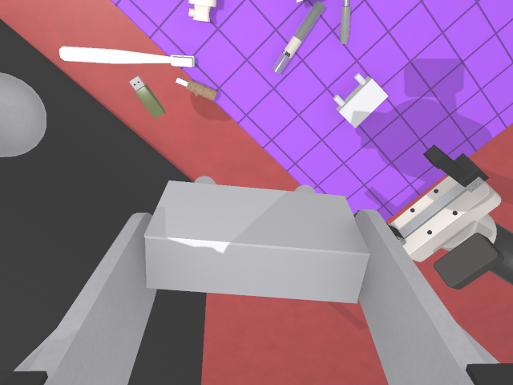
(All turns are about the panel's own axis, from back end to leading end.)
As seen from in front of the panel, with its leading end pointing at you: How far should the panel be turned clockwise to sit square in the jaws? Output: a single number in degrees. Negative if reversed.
6.4

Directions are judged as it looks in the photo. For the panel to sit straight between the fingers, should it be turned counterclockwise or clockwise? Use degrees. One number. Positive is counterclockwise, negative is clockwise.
6.4

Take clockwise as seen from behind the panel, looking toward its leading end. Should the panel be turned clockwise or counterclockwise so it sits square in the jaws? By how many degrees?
6.4° counterclockwise
